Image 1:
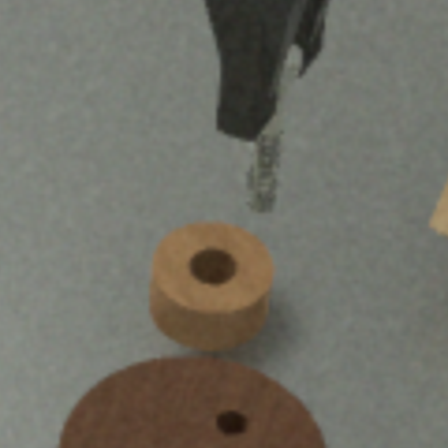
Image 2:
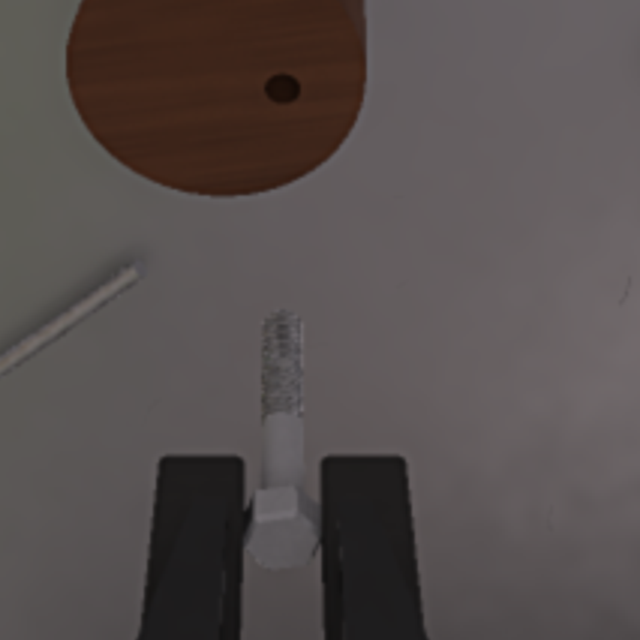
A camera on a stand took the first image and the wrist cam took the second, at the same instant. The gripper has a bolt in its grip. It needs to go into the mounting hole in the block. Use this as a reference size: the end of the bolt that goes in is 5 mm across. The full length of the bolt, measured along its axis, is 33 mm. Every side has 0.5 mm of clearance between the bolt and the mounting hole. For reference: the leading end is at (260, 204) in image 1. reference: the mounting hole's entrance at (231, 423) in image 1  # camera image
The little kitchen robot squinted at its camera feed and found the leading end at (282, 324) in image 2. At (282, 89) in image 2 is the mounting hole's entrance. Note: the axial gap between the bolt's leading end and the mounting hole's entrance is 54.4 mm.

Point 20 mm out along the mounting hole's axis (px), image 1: (241, 351)
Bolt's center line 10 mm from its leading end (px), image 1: (265, 160)
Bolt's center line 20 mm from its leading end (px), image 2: (282, 446)
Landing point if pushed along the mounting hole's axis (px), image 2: (299, 82)
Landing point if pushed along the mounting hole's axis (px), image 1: (232, 410)
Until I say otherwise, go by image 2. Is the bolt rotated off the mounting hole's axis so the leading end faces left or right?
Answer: Left
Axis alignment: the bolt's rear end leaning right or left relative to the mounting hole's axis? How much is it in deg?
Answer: 3° right
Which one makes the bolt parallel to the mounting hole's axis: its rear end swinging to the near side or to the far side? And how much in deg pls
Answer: 3° to the far side
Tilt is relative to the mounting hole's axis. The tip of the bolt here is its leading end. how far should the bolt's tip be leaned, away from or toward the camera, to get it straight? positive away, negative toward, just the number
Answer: -3°
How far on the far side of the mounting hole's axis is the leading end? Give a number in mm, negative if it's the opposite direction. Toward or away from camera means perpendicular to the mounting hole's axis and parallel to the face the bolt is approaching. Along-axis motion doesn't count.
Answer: -2
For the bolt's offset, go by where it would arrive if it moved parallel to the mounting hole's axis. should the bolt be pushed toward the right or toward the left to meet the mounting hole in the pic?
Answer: toward the left
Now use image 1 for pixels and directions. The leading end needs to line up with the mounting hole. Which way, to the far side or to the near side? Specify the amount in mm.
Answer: 3 mm to the near side
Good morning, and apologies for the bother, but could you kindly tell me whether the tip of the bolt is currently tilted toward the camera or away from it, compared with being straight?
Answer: Toward
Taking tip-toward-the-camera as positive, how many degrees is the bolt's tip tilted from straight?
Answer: 4 degrees
